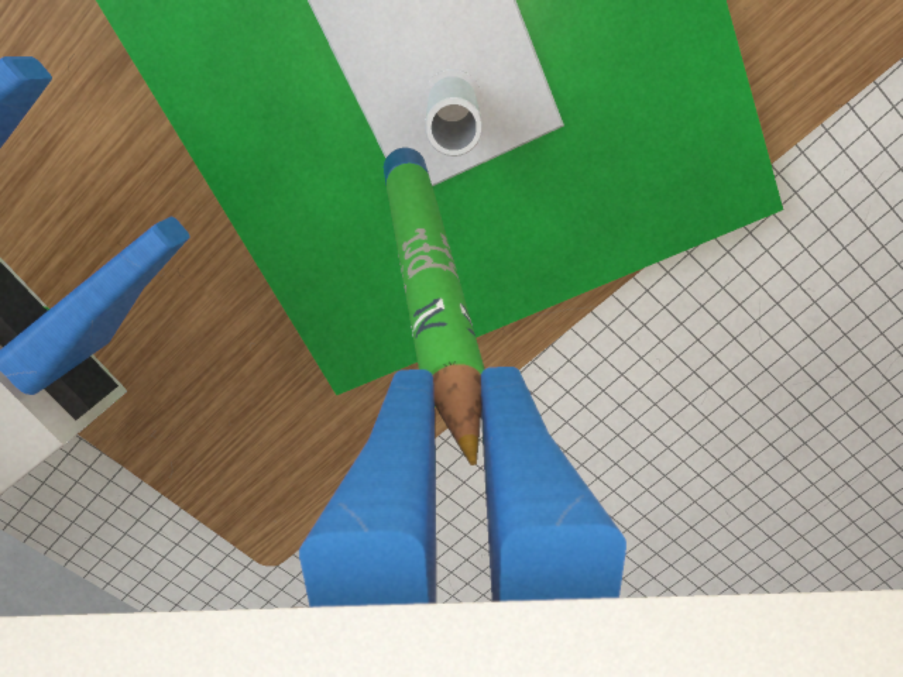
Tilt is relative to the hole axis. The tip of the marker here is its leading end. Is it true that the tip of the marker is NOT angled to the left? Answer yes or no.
no
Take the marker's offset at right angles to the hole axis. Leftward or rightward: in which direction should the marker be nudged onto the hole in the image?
Rightward
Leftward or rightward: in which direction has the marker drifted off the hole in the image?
Leftward
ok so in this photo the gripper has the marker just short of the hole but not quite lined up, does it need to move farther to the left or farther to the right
farther to the right
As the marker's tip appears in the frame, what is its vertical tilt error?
Tip tilted up
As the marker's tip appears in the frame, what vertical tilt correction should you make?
Tip tilted down
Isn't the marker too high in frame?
No
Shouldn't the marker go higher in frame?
Yes
